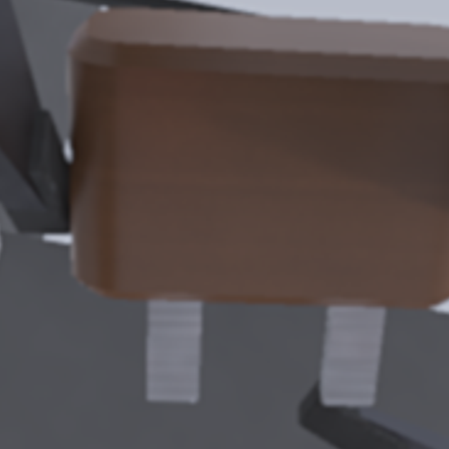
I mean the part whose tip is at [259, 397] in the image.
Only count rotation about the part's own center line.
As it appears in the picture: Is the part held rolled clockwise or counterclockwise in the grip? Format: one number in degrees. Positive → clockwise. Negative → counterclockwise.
-5
